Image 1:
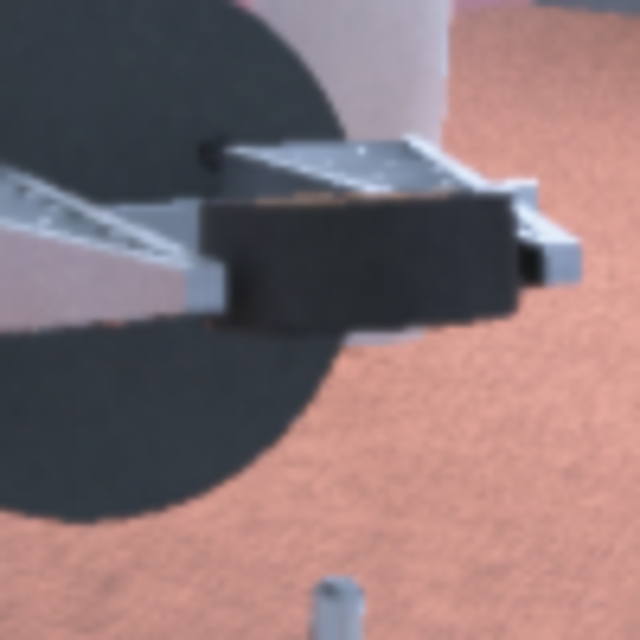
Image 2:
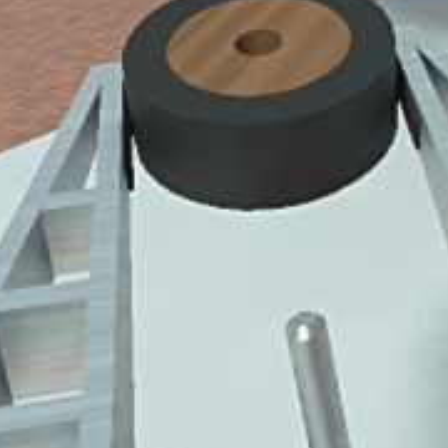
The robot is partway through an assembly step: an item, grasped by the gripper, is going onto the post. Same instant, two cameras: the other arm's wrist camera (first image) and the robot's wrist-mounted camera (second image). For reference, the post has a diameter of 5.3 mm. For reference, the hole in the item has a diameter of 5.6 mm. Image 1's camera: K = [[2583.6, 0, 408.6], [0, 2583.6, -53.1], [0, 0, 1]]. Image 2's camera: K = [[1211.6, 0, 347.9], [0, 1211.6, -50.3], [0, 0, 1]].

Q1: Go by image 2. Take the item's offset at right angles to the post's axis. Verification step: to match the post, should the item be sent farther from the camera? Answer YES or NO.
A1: NO
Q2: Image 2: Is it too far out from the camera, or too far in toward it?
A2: Too far out from the camera, 1 mm.
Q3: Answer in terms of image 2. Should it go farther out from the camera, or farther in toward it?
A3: Farther in toward the camera, 1 mm.
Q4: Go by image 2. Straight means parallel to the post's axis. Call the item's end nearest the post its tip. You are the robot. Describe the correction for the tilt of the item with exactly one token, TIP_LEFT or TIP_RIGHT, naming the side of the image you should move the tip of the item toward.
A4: TIP_RIGHT
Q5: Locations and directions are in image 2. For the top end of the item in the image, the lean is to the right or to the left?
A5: right
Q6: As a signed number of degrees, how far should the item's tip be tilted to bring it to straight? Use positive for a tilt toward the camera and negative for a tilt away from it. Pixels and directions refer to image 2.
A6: +9.7°
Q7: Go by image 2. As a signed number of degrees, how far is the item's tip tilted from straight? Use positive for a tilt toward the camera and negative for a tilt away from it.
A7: -9.7°
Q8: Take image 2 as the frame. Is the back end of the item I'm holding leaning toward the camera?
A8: Yes.
